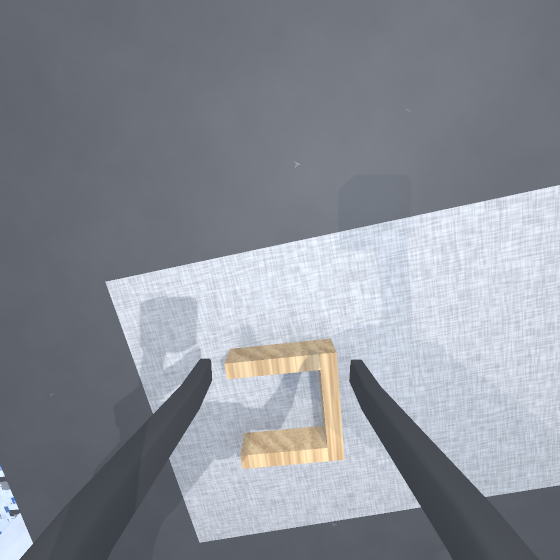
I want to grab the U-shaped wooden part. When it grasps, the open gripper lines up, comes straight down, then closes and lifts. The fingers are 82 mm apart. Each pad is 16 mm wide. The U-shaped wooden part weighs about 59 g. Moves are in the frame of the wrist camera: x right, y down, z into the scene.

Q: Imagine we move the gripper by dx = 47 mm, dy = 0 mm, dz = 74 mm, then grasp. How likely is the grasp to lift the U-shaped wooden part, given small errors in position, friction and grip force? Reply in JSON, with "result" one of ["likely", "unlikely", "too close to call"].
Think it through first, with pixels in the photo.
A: Open fingertips: (287, 341) and (382, 342)
Their height above the table: 10 mm
Way in: a finger hits the U-shaped wooden part at (285, 358).
Answer: {"result": "unlikely"}

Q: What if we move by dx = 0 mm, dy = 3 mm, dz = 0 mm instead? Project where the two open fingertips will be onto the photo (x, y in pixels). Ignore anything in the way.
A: (211, 376) and (349, 376)

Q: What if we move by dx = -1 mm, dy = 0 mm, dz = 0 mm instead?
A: (210, 371) and (348, 371)

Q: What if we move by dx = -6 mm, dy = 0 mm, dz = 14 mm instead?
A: (207, 363) and (334, 363)

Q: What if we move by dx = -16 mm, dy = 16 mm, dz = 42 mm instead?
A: (204, 373) and (314, 373)
